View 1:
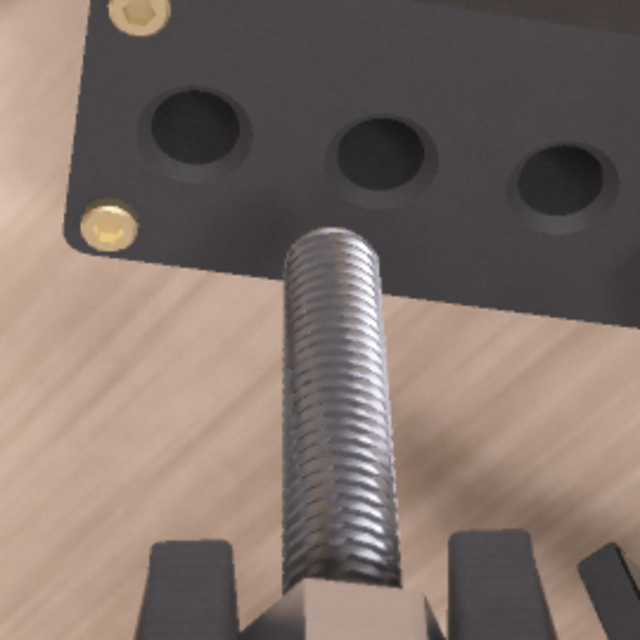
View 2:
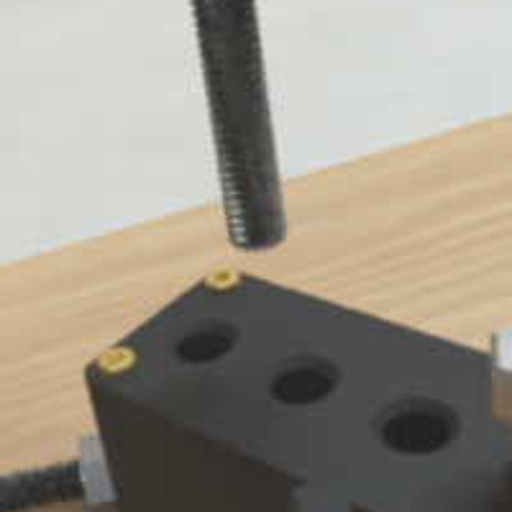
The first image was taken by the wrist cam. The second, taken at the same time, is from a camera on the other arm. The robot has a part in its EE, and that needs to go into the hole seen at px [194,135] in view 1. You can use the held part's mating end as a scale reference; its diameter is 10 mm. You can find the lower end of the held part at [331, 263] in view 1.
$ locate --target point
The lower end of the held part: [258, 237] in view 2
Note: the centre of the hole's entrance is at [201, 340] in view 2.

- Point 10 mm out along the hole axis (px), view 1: [190, 184]
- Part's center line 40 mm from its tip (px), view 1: [341, 560]
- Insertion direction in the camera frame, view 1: [-0.02, -0.53, 0.85]
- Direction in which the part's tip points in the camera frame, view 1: [-0.02, -0.53, 0.85]
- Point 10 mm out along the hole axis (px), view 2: [193, 294]
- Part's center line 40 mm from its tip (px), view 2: [223, 6]
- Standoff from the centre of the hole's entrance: 24.6 mm
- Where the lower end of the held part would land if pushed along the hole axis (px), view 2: [276, 358]
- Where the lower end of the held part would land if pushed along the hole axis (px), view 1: [326, 135]

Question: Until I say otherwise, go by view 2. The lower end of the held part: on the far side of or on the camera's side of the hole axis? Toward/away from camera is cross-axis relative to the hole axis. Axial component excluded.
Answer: Camera's side
